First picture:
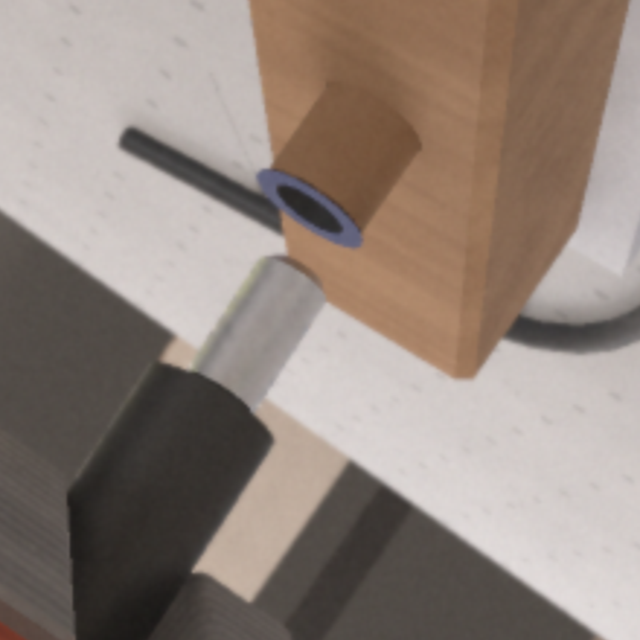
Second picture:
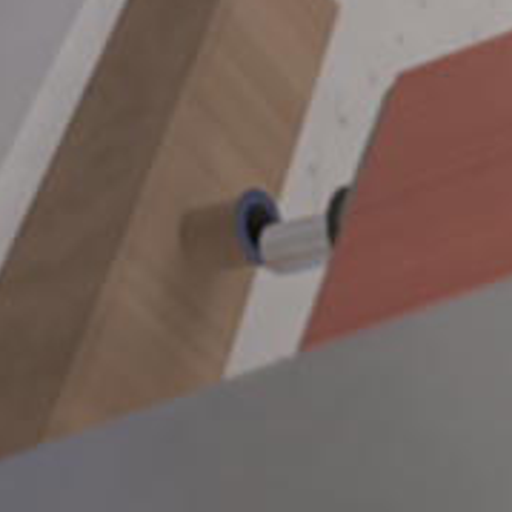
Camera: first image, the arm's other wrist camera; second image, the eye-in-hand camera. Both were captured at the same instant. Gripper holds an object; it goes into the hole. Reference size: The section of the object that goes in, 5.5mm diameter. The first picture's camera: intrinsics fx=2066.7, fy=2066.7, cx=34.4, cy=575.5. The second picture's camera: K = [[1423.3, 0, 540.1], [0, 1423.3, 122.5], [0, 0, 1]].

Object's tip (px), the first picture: (298, 271)
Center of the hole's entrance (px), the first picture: (309, 208)
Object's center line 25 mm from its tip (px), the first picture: (99, 576)
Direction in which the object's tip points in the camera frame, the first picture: [0.55, -0.83, 0.11]
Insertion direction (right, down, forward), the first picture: [0.57, -0.82, 0.07]
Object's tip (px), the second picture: (271, 251)
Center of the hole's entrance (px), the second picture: (259, 227)
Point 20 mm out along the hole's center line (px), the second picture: (411, 193)
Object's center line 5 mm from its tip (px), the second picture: (308, 242)
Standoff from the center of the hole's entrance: 6.4 mm
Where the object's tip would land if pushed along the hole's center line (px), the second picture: (222, 261)
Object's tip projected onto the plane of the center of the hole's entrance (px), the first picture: (351, 195)
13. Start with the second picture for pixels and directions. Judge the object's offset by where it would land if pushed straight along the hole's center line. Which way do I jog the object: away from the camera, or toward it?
away
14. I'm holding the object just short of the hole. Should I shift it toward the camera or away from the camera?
I should shift it away from the camera.
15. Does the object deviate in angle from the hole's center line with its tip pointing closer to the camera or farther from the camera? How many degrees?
Farther, 3.1°
